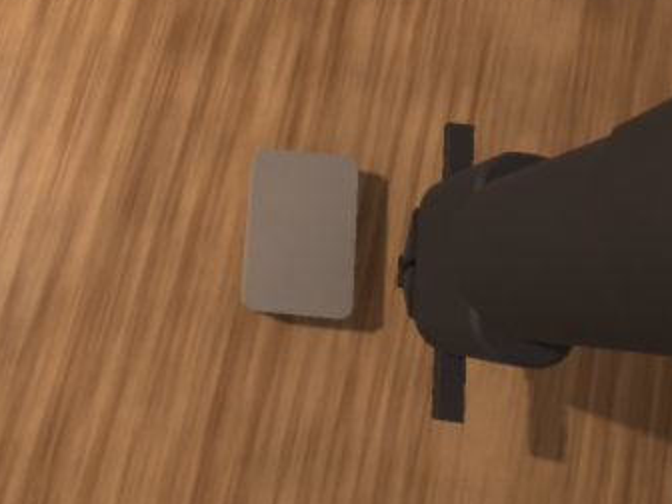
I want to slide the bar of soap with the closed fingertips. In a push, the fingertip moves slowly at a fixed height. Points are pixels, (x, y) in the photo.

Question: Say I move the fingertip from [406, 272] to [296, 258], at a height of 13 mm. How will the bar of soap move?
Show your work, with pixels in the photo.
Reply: In the photo, it goes mostly left.
The center of mass is at [298, 233].
The push's line passes below the center of mass.
Pushing left, below the center of mass, turns it clockwise.
Answer: It slides, and turns clockwise by about 15° (seen from above).
